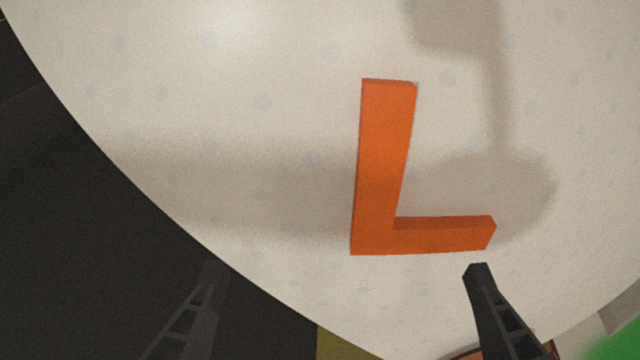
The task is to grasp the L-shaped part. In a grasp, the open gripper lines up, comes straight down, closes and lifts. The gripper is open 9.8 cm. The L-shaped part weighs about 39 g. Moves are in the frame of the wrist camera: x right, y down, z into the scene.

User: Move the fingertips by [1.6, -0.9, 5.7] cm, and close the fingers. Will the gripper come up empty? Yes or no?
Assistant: Yes

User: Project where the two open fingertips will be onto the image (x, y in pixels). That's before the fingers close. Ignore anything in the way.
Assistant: [284, 225] and [443, 227]

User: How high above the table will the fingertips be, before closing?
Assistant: 0.3 cm

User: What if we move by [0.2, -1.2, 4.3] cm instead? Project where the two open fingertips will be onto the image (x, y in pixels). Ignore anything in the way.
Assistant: [256, 224] and [433, 227]

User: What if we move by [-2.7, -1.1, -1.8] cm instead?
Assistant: [148, 248] and [424, 263]

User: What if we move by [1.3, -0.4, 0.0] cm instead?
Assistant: [260, 260] and [490, 258]

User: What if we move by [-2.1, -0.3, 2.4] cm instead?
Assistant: [205, 245] and [403, 253]
